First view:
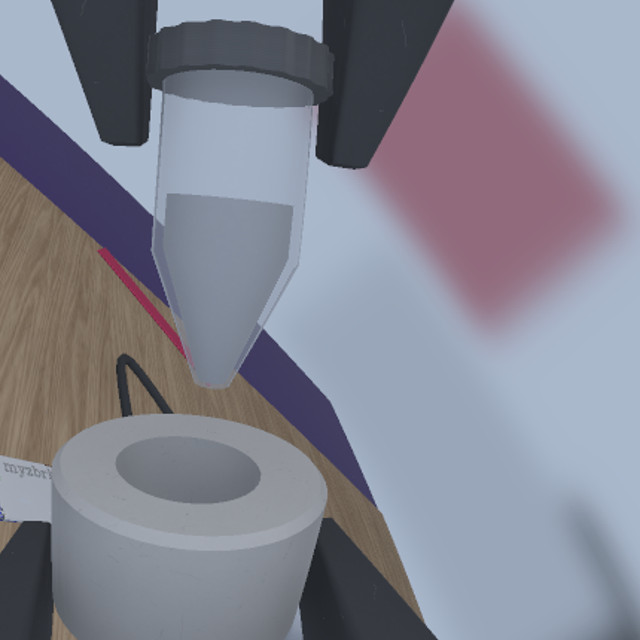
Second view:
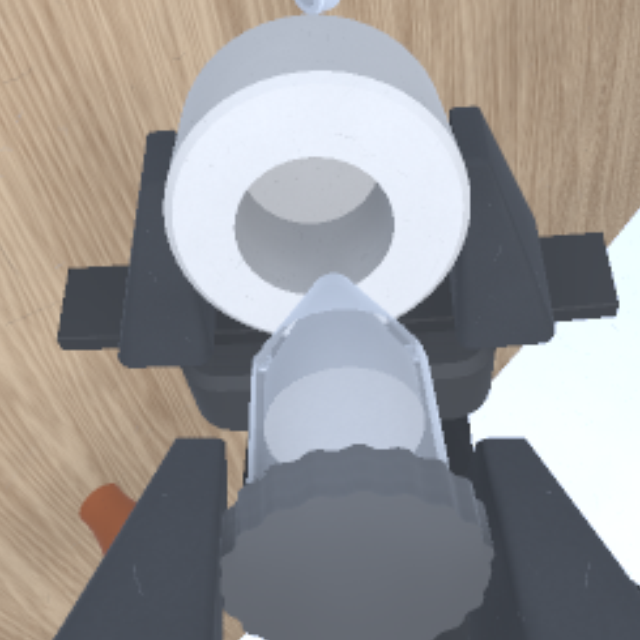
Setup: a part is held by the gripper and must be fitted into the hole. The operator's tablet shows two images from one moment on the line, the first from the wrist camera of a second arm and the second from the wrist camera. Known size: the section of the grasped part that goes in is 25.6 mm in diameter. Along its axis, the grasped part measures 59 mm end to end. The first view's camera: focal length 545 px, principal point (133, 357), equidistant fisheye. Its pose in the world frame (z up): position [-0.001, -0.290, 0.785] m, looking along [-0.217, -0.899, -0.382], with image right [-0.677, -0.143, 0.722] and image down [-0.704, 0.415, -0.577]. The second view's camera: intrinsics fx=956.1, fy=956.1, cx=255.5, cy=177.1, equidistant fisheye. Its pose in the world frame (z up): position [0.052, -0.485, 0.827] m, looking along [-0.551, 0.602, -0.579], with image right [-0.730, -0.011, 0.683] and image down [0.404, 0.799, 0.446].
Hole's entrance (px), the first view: (188, 466)
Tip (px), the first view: (211, 383)
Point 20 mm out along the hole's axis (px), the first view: (199, 368)
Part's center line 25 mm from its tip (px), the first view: (226, 245)
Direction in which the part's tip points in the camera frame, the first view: [-0.07, 0.96, 0.28]
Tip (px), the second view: (332, 289)
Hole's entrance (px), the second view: (314, 228)
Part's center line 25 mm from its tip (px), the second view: (341, 390)
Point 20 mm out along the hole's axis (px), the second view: (318, 292)
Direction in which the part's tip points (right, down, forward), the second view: [0.02, -0.47, 0.88]
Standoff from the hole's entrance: 17.7 mm
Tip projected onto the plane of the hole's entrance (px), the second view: (328, 233)
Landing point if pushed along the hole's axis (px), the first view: (201, 469)

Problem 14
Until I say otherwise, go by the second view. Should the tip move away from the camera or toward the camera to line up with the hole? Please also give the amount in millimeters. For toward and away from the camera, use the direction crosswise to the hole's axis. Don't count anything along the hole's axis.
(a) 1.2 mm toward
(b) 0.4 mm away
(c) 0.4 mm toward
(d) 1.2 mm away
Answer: a

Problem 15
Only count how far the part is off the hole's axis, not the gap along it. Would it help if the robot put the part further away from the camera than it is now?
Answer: No

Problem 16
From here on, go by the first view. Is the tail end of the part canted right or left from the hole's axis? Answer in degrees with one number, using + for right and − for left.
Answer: 0
